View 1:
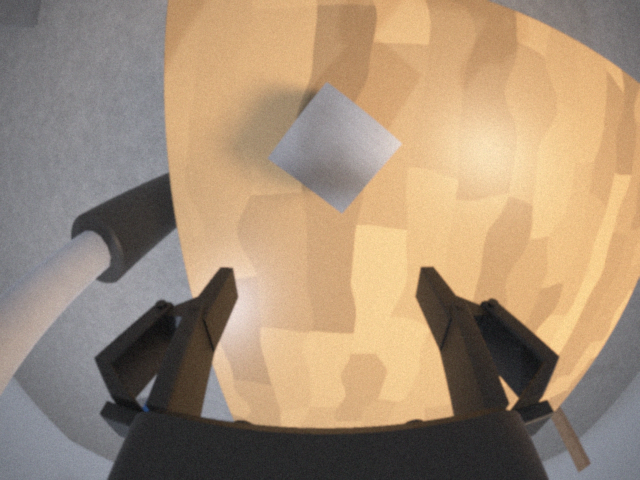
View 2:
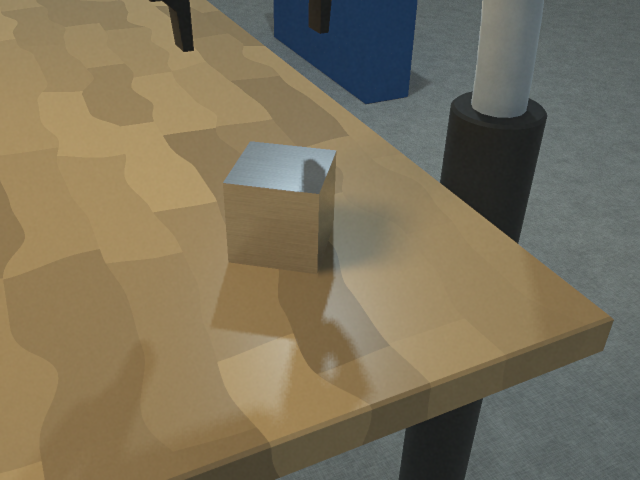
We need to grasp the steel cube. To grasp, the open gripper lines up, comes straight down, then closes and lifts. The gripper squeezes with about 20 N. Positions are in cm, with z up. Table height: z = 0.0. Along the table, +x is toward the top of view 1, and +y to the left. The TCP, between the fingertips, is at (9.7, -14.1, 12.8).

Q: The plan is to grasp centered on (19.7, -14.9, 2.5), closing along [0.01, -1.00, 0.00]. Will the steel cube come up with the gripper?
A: No
